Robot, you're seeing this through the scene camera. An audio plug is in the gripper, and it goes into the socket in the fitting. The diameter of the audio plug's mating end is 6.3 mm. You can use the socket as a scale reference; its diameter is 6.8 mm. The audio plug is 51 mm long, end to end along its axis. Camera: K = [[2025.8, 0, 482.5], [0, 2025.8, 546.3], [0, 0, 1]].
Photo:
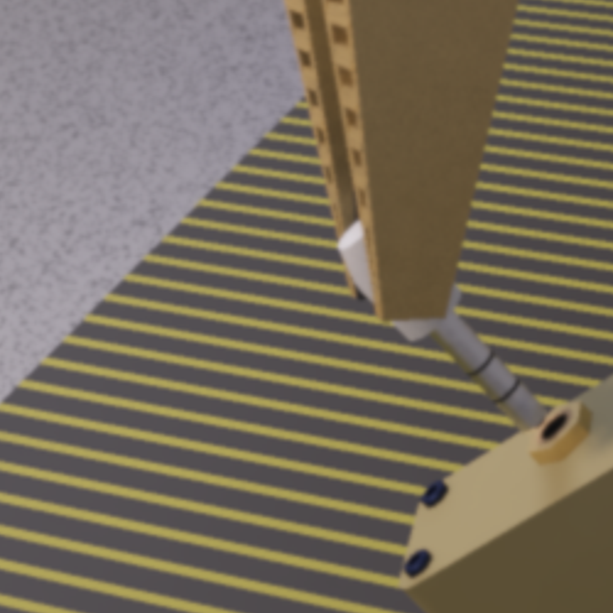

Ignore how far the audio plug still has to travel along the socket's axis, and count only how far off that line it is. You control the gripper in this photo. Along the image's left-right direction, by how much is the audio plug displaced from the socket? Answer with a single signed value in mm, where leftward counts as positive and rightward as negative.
+2.0 mm
